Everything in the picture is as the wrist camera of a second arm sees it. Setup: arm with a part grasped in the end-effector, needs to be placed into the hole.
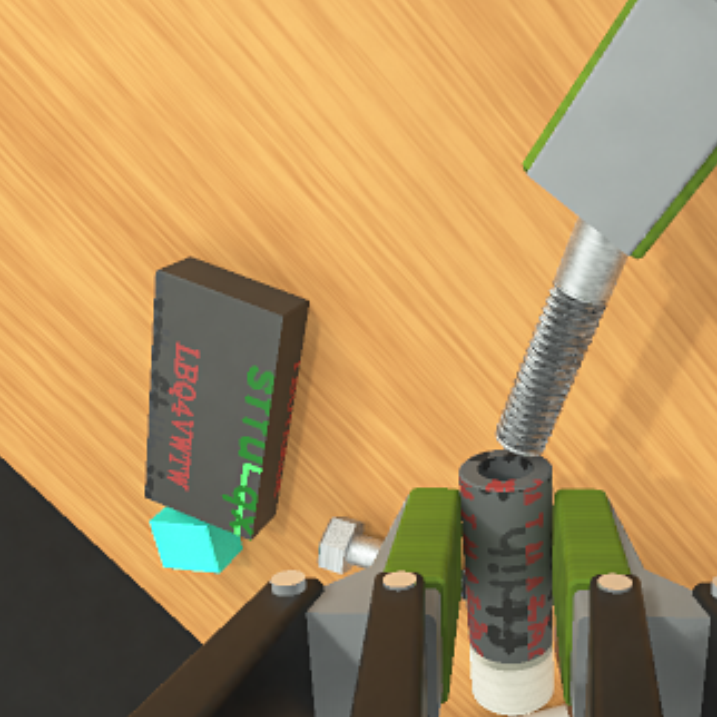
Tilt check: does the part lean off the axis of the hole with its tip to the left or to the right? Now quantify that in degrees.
21 degrees left
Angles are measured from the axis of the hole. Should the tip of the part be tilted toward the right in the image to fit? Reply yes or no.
yes
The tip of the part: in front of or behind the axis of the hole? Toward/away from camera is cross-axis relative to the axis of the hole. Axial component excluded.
Behind
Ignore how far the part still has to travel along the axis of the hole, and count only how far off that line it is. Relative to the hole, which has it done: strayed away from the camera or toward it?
away
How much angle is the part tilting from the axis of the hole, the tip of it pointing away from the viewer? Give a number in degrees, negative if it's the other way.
+8
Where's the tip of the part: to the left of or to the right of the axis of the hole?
Right
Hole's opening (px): x=505, y=467
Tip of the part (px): x=518, y=442
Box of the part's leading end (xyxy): [494, 427, 543, 457]
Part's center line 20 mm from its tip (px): x=557, y=347
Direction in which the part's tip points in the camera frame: [-0.31, 0.80, 0.52]
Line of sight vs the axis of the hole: 64 degrees
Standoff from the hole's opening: 3.0 mm
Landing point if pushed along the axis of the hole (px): x=519, y=457
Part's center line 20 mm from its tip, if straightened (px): x=516, y=336
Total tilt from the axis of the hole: 22 degrees
